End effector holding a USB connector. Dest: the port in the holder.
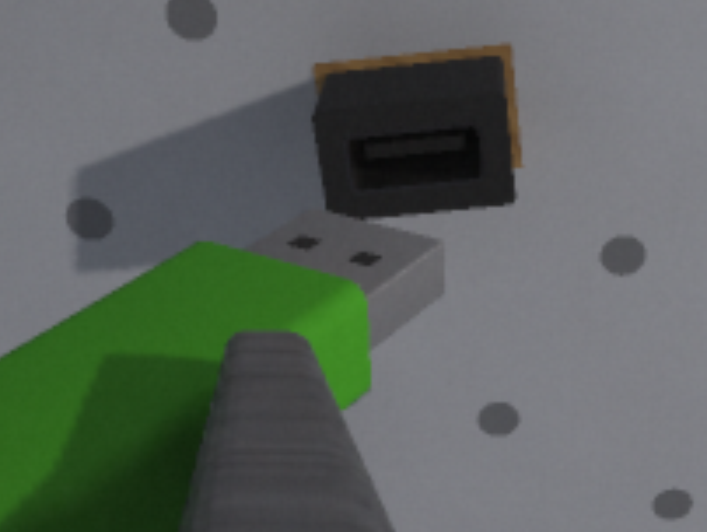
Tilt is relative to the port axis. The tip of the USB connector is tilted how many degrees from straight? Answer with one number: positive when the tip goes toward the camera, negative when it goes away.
+9.6°

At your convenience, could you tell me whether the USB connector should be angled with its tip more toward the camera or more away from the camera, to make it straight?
Away

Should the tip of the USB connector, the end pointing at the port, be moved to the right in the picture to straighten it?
No

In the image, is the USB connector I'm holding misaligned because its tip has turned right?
Yes

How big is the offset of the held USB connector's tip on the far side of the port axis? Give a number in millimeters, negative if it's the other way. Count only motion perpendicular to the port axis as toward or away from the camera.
-2.7

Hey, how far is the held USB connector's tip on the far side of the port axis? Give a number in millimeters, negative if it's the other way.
-2.7

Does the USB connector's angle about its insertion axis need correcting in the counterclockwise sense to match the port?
Yes.

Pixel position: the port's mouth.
[415, 158]

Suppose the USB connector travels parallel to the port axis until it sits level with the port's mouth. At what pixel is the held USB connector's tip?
[396, 128]

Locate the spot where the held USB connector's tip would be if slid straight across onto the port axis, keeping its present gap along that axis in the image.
[402, 285]
